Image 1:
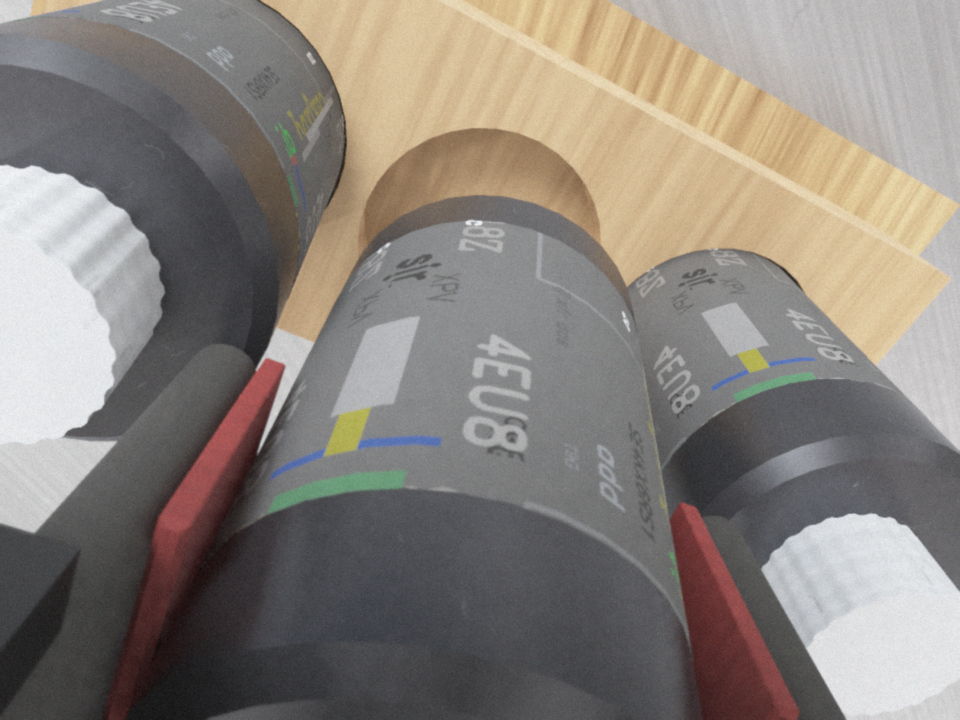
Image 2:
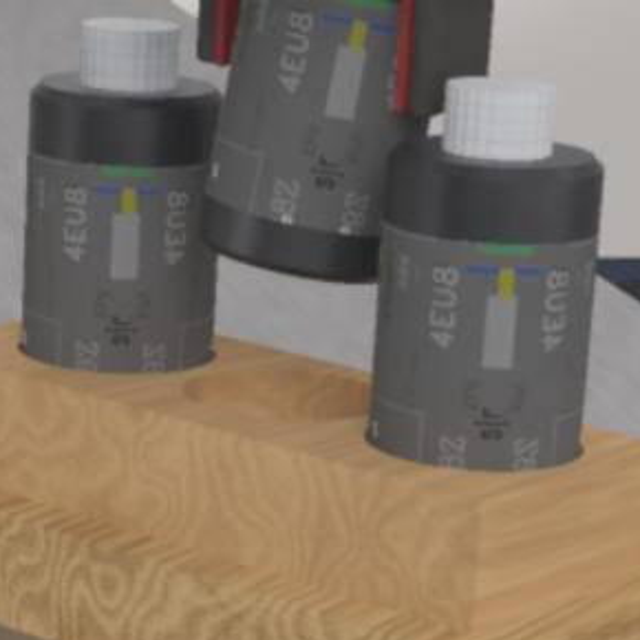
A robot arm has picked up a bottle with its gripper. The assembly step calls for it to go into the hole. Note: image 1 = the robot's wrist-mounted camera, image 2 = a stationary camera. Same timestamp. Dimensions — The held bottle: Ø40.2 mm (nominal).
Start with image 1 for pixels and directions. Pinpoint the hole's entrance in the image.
(480, 251)
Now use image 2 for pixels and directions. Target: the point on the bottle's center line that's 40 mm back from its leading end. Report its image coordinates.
(337, 59)
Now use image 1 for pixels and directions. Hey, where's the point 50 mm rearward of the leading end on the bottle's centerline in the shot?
(440, 630)
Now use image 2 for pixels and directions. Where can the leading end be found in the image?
(296, 260)
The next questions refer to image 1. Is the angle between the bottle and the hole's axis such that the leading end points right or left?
Right
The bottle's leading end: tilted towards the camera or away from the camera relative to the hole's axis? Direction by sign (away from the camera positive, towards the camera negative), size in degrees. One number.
-2
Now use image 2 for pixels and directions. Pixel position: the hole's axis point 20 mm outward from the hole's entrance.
(292, 295)
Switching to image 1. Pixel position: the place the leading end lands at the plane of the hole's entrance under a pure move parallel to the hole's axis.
(478, 253)
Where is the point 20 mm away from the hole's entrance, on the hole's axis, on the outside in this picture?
(486, 302)
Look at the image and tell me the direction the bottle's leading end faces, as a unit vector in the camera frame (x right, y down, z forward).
[0.09, -0.55, 0.83]
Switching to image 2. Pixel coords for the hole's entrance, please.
(286, 394)
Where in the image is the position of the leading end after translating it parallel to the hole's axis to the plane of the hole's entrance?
(288, 393)
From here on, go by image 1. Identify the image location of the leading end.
(487, 326)
